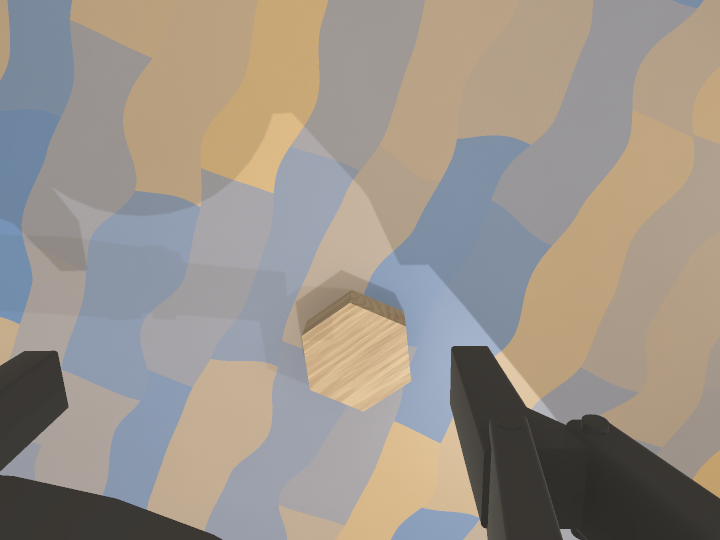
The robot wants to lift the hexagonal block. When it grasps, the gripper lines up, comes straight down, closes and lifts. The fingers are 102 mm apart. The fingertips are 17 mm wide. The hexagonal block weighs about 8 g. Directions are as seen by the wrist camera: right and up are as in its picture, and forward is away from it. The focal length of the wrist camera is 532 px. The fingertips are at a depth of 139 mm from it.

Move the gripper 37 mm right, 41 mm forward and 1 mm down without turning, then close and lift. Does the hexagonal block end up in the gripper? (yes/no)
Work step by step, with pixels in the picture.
Open fingertips: (239, 358) and (540, 354)
Their height above the table: 7 mm
Way in: clear.
The fingers overlap it by 6 mm from their tips.
Width at the pads: 33 mm
Once gripped, the pads press on it head-on.
Weight: about 8 g
Center of mass: (357, 350), 2 mm horizontally from the middle of where it's gripped
The pads can hold that.
Answer: yes

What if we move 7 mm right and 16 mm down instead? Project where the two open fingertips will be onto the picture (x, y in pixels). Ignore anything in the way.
(89, 440) and (477, 438)

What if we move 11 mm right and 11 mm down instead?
(106, 423) and (494, 420)

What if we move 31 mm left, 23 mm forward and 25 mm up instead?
(5, 282) and (335, 276)
